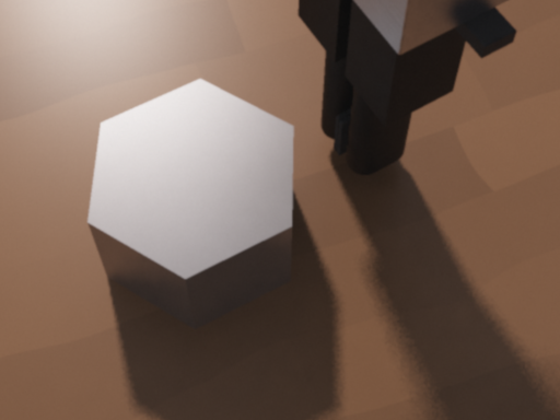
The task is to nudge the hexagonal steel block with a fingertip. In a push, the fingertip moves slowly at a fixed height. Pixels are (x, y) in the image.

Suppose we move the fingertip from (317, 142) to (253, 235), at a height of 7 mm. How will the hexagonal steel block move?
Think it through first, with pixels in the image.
In the image, it goes mostly down.
The center of mass is at (197, 203). Projected to the push's height, it's at (200, 223).
The push's line passes right of the center of mass.
Pushing down, right of the center of mass, turns it clockwise.
Answer: It slides, and turns clockwise by about 30° (seen from above).
